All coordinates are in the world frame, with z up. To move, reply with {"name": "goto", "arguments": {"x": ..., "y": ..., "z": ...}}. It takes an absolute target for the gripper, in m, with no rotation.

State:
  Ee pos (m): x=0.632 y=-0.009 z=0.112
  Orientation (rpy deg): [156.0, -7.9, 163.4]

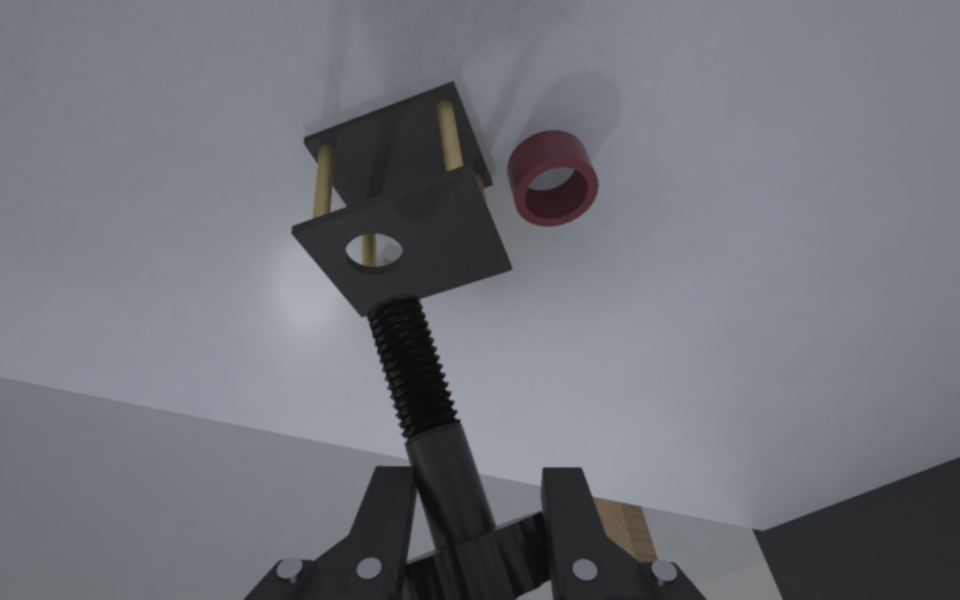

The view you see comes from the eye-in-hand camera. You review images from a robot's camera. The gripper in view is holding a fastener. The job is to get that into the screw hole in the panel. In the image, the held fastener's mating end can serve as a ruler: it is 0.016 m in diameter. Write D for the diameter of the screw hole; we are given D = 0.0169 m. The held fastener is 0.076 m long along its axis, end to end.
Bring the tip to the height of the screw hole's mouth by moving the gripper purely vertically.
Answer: {"name": "goto", "arguments": {"x": 0.632, "y": -0.009, "z": 0.093}}
